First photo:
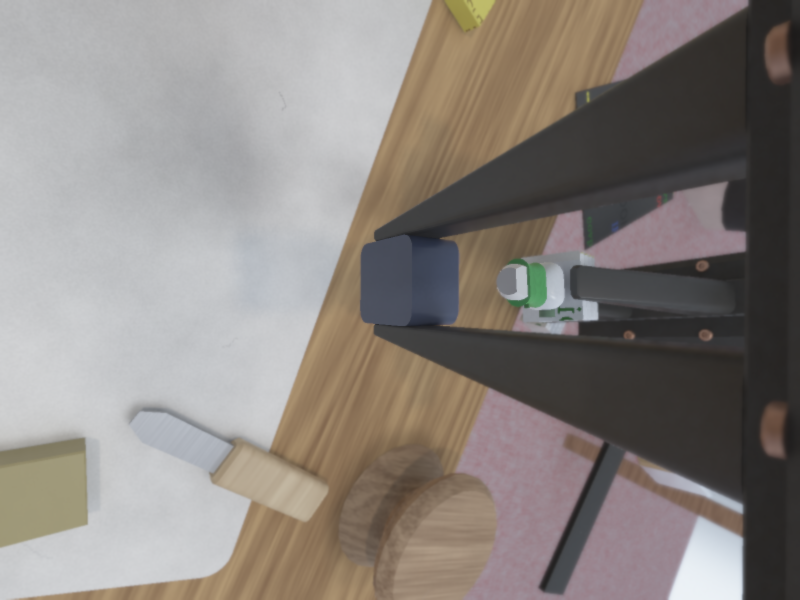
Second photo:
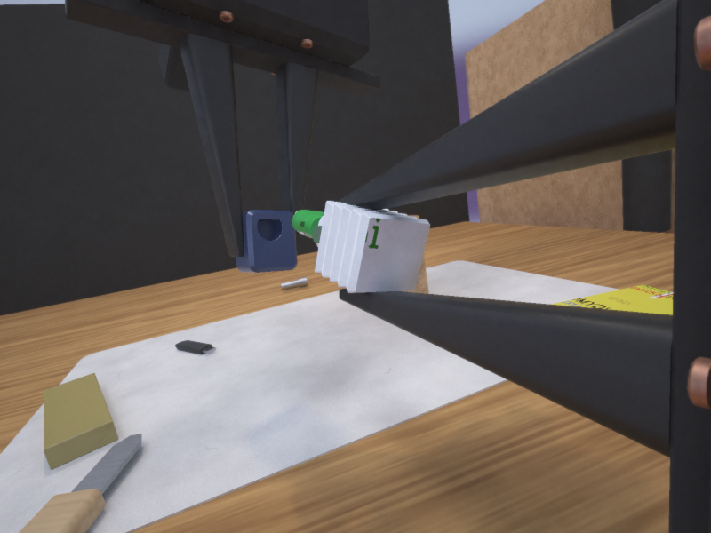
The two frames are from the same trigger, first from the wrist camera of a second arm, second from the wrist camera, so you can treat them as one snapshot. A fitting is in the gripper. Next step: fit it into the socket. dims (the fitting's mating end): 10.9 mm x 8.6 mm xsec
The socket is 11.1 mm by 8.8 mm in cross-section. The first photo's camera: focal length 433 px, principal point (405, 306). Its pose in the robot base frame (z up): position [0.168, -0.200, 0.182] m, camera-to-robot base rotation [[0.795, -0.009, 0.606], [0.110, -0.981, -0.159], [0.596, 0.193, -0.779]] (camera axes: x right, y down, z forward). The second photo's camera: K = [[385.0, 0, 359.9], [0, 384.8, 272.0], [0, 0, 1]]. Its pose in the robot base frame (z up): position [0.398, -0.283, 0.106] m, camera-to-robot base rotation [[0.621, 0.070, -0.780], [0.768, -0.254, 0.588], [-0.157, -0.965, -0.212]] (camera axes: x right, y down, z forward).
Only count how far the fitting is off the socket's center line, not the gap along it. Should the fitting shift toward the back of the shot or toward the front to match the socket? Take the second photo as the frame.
Toward the front
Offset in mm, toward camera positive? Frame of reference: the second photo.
-3.1 mm
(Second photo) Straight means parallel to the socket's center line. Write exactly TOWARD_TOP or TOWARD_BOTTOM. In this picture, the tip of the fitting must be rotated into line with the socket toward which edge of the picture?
TOWARD_BOTTOM
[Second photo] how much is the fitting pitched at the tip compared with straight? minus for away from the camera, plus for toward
-4.6°
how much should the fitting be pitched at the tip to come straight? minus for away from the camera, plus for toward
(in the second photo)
+4.6°
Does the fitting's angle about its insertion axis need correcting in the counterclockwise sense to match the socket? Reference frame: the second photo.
Yes.
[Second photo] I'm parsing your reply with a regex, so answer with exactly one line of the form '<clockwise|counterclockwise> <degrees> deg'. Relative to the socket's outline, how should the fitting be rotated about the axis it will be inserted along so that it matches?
counterclockwise 4.1 deg
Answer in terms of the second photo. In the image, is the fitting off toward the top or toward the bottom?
Top
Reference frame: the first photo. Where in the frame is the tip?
(508, 281)
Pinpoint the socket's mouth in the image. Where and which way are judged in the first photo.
(445, 289)
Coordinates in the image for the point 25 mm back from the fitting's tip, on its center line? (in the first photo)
(541, 286)
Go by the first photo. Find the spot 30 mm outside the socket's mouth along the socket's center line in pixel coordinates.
(521, 291)
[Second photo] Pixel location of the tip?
(303, 218)
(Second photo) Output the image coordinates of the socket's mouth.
(270, 227)
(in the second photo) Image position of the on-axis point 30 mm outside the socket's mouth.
(305, 220)
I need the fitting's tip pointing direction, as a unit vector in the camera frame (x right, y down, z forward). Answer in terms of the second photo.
[-0.58, -0.30, 0.76]
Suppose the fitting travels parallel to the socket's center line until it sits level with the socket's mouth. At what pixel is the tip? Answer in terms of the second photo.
(276, 224)
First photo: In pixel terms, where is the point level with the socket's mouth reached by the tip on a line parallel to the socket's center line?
(448, 278)
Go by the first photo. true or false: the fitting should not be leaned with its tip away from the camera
false
